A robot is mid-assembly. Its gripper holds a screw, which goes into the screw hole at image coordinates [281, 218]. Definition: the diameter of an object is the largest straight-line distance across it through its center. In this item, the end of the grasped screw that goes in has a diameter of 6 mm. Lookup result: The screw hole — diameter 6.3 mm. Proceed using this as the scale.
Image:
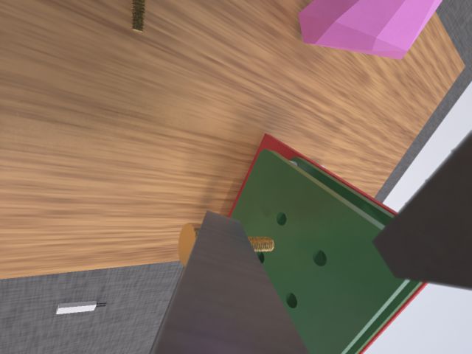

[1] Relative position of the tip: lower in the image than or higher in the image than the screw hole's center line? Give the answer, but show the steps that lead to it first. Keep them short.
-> Tip at (269, 244), screw hole at (281, 218)
Gap along the axis ≈ 9.9 mm
Pushed straight in, it lands at (285, 243)
Its miss has a component of 24.3 px down in the image
Scale that way ≈ 2.19 px/mm
Offset = 24.3 / 2.19 = 11.1 mm
So: lower
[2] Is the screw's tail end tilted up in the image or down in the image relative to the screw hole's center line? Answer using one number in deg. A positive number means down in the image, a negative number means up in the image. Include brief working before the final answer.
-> Tip at (269, 244)
30 mm back along its center line: (210, 244)
If it were straight, that would be at (210, 249)
The difference has a component of 4.8 px up in the image
At about 2.88 px/mm, that's 4.8 / 2.88 = 1.7 mm
Its tail end leans asin(1.7 / 30) = 3° that way, so its tip points down in the image
So: -3
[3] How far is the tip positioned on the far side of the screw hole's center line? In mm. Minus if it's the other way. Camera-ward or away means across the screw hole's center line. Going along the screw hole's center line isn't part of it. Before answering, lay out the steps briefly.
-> Tip at (269, 244), screw hole at (281, 218)
Gap along the axis ≈ 9.9 mm
Pushed straight in, it lands at (285, 243)
Its miss has a component of 1.7 px closer to the camera
Scale that way ≈ 1.61 px/mm
Offset = 1.7 / 1.61 = 1.1 mm
So: -1.1
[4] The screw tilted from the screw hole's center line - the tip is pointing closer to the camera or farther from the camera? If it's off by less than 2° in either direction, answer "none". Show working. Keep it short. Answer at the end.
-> Tip at (269, 244)
30 mm back along its center line: (210, 244)
If it were straight, that would be at (210, 249)
The difference has a component of 0.2 px farther from the camera
At about 1.41 px/mm, that's 0.2 / 1.41 = 0.1 mm
Its tail end leans asin(0.1 / 30) = 0° that way
So: none
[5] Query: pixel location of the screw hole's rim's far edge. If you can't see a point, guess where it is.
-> (276, 219)
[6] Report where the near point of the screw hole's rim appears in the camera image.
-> (286, 218)
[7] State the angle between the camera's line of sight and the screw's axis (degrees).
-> 45°
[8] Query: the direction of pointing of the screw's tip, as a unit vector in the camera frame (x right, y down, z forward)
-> [0.81, 0.18, 0.56]
